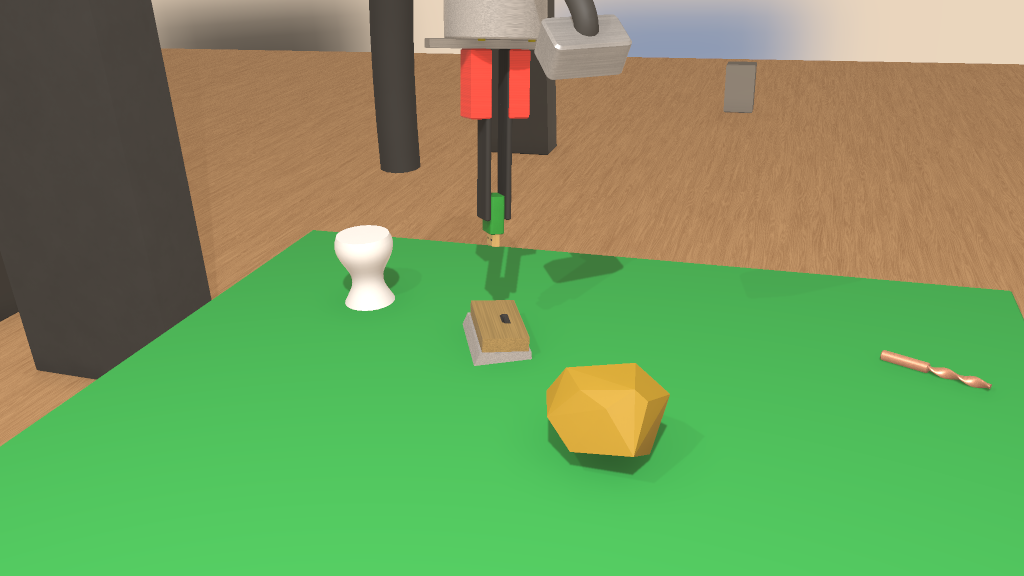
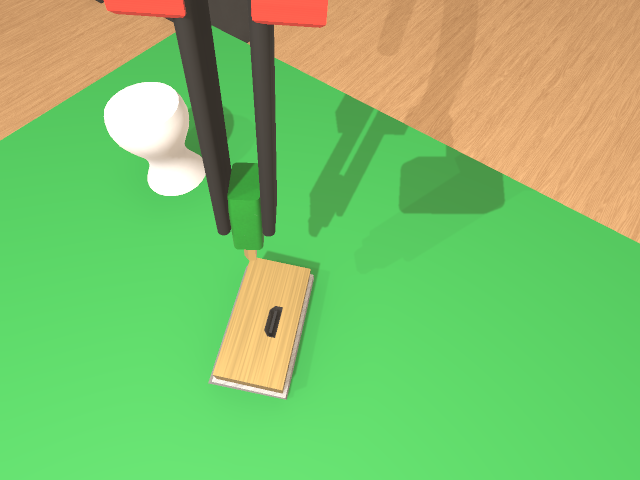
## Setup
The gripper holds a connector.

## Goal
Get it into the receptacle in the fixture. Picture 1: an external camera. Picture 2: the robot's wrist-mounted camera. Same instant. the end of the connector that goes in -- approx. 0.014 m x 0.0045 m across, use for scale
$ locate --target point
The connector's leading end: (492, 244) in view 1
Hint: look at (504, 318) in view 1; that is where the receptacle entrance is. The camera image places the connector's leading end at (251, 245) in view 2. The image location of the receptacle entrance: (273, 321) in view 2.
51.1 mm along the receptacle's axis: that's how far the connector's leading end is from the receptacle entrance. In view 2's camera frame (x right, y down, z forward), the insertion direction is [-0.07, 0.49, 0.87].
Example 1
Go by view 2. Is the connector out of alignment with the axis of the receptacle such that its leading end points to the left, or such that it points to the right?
left
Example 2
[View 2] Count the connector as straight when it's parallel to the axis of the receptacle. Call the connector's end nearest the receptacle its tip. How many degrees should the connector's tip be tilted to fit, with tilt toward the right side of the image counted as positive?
3°
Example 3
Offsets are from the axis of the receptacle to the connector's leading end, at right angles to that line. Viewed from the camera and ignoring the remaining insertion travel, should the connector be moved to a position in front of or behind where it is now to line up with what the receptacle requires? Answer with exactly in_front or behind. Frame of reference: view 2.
in_front
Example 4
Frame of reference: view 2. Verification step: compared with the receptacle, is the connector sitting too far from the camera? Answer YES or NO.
YES
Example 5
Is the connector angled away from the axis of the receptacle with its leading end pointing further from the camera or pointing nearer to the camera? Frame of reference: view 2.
nearer
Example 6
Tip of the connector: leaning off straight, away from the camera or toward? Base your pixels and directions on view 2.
Toward
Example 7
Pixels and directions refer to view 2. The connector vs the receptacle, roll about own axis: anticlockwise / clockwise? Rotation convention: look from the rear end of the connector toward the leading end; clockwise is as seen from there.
anticlockwise
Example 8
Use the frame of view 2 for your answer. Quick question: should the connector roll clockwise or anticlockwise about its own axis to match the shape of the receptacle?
clockwise
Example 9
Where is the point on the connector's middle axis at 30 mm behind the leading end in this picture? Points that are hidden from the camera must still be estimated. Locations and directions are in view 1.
(493, 201)
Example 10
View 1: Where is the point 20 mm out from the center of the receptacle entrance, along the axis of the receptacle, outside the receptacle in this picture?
(506, 292)
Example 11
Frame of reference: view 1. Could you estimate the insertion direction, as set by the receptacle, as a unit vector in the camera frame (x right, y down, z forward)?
[-0.06, 0.91, 0.40]
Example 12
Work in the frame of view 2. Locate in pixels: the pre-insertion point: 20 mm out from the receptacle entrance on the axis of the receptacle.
(271, 307)
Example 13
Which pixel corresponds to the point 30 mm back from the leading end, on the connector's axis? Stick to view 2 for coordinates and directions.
(246, 191)
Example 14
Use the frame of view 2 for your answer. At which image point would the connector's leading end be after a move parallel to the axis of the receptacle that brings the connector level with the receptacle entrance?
(260, 293)
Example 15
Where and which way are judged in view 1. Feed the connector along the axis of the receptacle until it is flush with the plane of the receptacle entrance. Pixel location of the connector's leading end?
(488, 311)
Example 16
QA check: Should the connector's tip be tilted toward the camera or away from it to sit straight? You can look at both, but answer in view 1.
The tip should be tilted 7° away from the camera.
